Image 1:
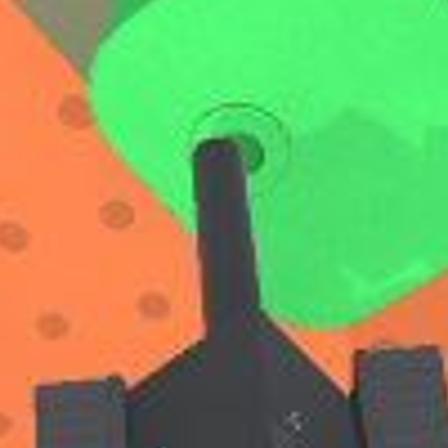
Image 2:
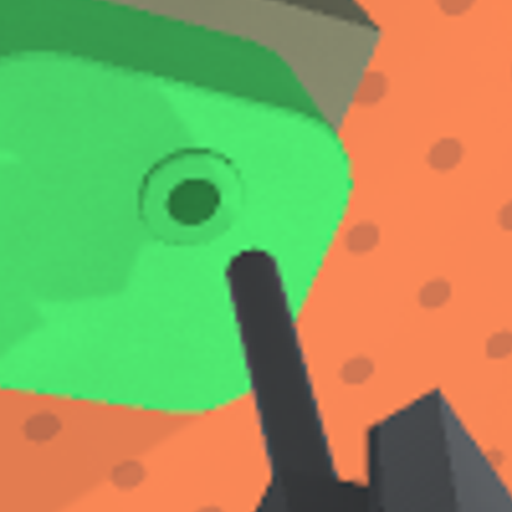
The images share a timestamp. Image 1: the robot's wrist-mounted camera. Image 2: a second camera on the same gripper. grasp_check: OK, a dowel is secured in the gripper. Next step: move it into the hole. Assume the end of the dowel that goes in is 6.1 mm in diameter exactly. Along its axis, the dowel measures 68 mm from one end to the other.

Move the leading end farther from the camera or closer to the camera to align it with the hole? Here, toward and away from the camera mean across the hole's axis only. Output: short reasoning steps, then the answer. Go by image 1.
Image 1: leading end at (216, 157), hole at (238, 155)
Image 2: leading end at (251, 268), hole at (193, 201)
Let g be the gap along the axis, d the offset away from image 1's camera, and s the offset to the right in image 1
s ≈ -2.6 mm
In image 1 it looks 0.7 mm out along the axis: 0.47 g + 0.88 d + 0.01 s = 0.7
In image 2 it looks 9.8 mm out along the axis: 0.54 g - 0.84 d + 0.03 s = 9.8
Solving: g = 10.7 mm, d = -4.9 mm
=> farther

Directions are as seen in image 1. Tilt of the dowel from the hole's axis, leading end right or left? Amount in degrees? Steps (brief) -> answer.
Leading end at (216, 157)
30 mm back along its center line: (232, 310)
If it were straight, that would be at (195, 303)
The difference has a component of 37.7 px right
At about 10.08 px/mm, that's 37.7 / 10.08 = 3.7 mm
Its back end leans asin(3.7 / 30) = 7° that way, so its leading end points left
=> left, 7°

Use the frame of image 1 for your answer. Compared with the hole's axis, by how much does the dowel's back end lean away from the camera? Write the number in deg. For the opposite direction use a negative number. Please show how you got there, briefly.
Leading end at (216, 157)
30 mm back along its center line: (232, 310)
If it were straight, that would be at (195, 303)
The difference has a component of 3.0 px farther from the camera
At about 8.26 px/mm, that's 3.0 / 8.26 = 0.4 mm
Its back end leans asin(0.4 / 30) = 1° that way, so its leading end points closer to the camera
=> 1

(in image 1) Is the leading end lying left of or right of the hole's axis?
left
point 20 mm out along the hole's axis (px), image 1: (228, 239)
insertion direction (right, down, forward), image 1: [0.01, -0.66, 0.75]
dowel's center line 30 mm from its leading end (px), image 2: (296, 444)
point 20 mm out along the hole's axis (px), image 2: (236, 293)
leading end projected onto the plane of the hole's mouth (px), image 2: (228, 222)
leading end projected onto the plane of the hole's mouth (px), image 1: (222, 116)

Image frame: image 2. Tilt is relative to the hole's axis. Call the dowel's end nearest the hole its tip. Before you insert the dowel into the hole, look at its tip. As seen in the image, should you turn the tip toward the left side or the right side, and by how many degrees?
The left side, 7 degrees

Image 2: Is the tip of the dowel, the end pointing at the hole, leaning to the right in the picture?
Yes
